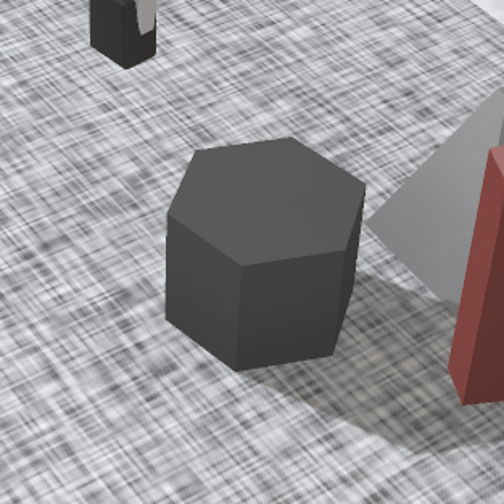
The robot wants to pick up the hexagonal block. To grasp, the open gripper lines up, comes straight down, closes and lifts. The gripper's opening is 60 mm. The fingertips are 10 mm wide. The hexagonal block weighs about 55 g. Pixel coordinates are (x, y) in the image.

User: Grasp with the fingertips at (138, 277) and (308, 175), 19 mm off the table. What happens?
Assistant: It's held firmly, and lifts cleanly.
